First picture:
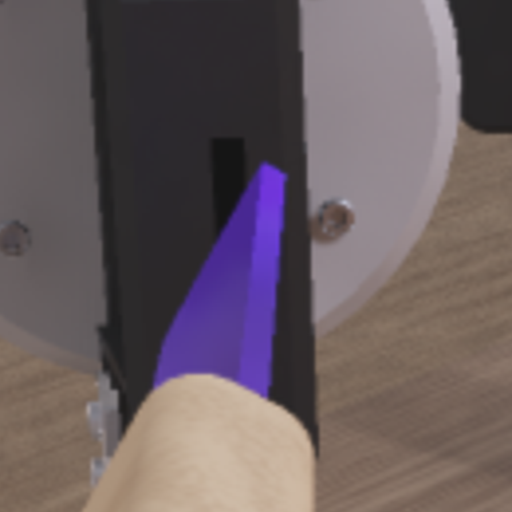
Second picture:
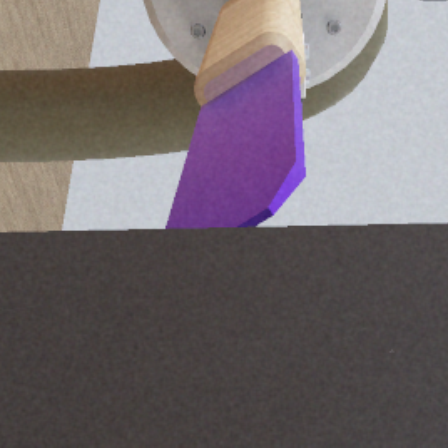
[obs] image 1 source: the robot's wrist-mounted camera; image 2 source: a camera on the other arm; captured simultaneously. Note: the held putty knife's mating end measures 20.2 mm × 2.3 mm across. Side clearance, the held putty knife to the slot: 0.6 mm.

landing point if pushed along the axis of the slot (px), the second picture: [219, 291]
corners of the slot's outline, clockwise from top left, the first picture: [209, 138], [244, 137], [254, 336], [220, 337]
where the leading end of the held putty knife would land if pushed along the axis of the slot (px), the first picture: [230, 205]
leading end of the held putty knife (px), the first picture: [226, 236]
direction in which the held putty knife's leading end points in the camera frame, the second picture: [0.02, 0.20, -0.98]
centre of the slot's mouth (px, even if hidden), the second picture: [185, 291]
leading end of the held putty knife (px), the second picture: [229, 237]
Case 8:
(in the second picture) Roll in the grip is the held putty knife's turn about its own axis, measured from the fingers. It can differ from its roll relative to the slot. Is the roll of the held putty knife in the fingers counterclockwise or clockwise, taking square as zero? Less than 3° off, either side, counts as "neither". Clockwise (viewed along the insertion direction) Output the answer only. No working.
clockwise
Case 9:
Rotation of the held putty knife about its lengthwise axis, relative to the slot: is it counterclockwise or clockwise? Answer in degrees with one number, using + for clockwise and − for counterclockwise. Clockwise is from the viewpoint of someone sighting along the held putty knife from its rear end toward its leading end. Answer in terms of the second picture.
+31
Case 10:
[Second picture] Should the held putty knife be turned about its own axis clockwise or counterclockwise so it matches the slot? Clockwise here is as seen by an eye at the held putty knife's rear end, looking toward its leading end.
counterclockwise
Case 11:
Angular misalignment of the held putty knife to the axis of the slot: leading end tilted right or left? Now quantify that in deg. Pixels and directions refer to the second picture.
right, 1°
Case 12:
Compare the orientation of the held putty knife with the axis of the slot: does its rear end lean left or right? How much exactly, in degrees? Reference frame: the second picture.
left, 1°
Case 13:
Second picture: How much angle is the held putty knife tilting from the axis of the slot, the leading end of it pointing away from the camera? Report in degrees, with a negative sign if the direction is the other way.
-1
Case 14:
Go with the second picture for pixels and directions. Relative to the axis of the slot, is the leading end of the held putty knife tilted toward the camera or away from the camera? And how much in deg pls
toward, 1°
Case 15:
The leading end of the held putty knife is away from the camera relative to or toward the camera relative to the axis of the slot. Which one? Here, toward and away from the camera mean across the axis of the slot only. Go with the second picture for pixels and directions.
toward
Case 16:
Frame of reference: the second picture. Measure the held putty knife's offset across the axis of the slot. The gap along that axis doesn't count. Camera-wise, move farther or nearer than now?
Farther
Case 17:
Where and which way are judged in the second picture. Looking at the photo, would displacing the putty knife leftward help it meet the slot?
Yes
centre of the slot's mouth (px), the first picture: [232, 238]
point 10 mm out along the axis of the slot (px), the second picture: [195, 249]
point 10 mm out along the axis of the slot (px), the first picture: [230, 263]
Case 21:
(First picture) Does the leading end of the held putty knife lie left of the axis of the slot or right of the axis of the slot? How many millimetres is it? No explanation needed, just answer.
0 mm
